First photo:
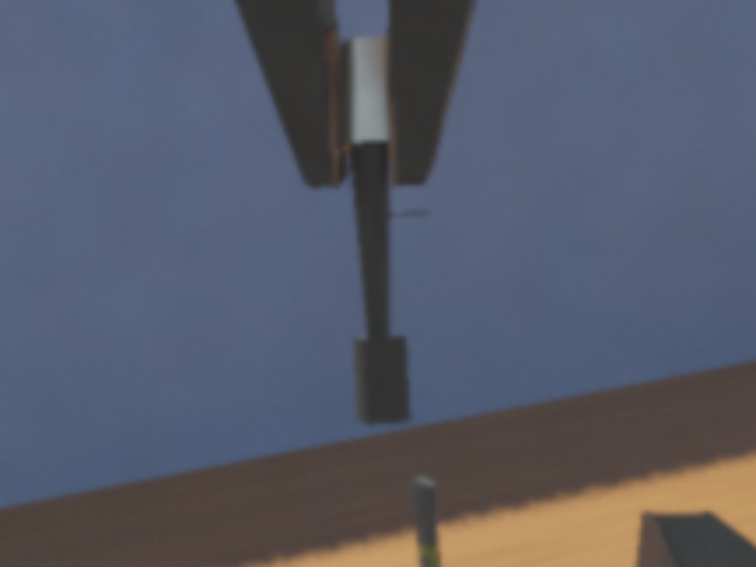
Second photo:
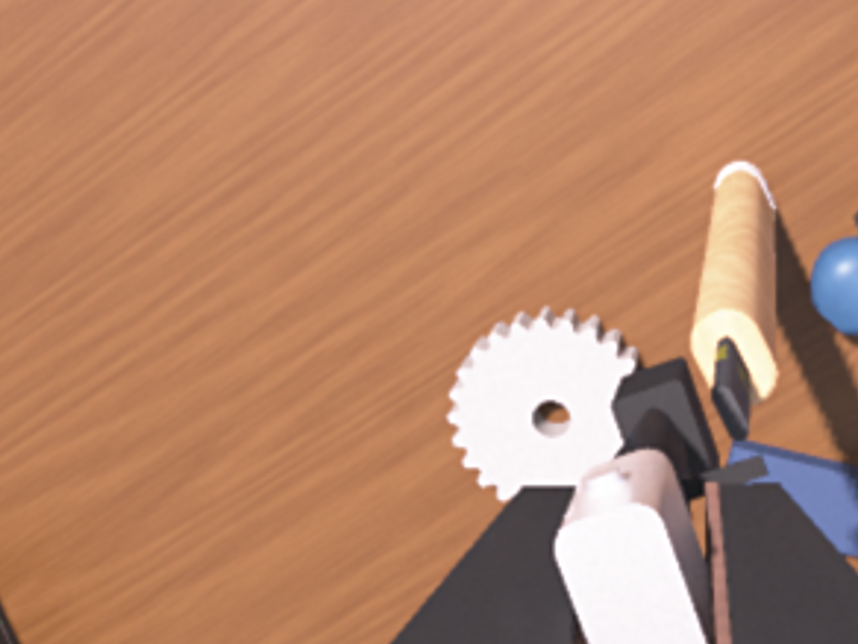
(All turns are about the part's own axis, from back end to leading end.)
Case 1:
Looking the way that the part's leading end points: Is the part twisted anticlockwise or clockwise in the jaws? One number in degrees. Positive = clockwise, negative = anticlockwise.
-19
